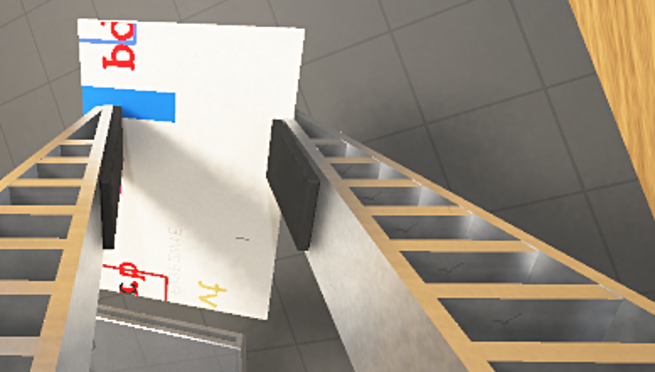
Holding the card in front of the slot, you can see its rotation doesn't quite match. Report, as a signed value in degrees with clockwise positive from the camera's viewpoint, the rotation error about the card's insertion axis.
-6 degrees

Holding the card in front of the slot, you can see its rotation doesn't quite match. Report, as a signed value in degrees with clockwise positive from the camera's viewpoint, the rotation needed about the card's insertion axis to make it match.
+6 degrees

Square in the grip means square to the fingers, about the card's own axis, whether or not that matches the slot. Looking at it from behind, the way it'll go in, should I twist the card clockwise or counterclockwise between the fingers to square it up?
counterclockwise

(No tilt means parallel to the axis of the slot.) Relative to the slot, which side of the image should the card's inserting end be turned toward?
Right

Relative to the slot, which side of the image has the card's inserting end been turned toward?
Left

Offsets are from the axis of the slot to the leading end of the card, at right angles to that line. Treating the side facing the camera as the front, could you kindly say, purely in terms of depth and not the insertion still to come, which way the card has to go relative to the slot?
Toward the back

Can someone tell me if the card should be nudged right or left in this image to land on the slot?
It should be nudged left.

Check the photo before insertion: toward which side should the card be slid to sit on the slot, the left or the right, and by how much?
The left, 9.2 mm
